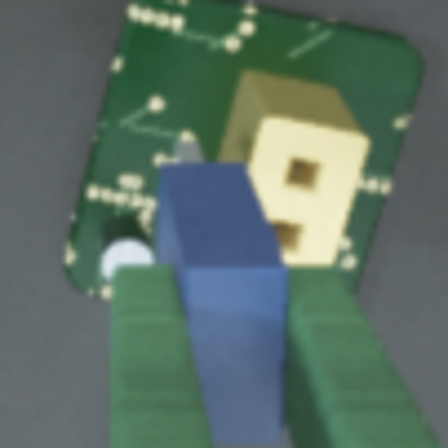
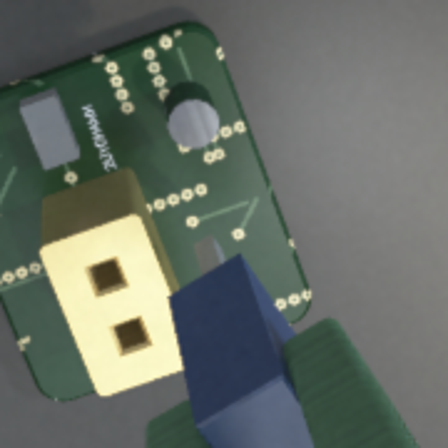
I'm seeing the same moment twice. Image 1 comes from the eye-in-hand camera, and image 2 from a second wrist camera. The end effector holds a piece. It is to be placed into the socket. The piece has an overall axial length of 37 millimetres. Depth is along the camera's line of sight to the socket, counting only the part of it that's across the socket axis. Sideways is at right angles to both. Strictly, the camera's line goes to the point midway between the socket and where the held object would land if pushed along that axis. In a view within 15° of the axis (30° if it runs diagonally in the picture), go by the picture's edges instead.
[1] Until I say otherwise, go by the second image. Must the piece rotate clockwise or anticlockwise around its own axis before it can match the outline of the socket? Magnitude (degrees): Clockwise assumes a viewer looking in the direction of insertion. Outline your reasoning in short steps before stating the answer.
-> Across its leading end, its midline runs from (217,279) to (234,268)
Matched to the socket, that would run from (216,277) to (235,270)
So it's rolled about 12° anticlockwise
Answer: clockwise, 12°
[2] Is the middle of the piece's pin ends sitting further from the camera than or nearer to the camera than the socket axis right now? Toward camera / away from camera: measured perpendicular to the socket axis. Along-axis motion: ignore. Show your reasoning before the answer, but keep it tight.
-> The second image: leading end at (226,273), socket at (118,306)
The first image: leading end at (185,182), socket at (294,206)
Let g be the gap along the axis, d the offset away from the second image's camera, and s the offset to the right in the second image
s ≈ 12.9 mm
In the second image it looks -2.7 mm out along the axis: 0.46 g + 0.89 d - 0.08 s = -2.7
In the first image it looks -6.8 mm out along the axis: 0.49 g - 0.59 d - 0.64 s = -6.8
Solving: g = 0.4 mm, d = -2.1 mm
Answer: nearer
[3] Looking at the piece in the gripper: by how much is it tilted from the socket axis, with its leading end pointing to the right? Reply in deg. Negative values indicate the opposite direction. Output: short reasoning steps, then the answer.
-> Leading end at (226,273)
30 mm back along its center line: (274,424)
If it were straight, that would be at (264,417)
The difference has a component of 8.2 px to the right
At about 10.71 px/mm, that's 8.2 / 10.71 = 0.8 mm
Its rear end leans asin(0.8 / 30) = 2° that way, so its leading end points to the left
Answer: -2
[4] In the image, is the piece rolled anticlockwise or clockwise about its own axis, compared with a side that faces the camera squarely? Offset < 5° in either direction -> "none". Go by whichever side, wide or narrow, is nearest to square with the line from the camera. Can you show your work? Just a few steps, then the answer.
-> Across its leading end, its midline runs from (217,279) to (234,268)
Square to the camera, that would run from (216,276) to (236,270)
So it's rolled about 16° anticlockwise
Answer: anticlockwise
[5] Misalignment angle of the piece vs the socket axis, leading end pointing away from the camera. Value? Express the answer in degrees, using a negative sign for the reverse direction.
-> -2
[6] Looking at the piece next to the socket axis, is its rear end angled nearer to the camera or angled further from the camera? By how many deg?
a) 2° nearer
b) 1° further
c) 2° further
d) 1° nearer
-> c
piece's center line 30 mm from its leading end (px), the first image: (222,316)
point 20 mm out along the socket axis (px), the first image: (334,298)
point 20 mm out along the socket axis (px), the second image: (127,399)
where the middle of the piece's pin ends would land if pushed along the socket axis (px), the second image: (225,272)
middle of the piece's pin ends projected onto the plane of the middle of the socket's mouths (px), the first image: (184,181)
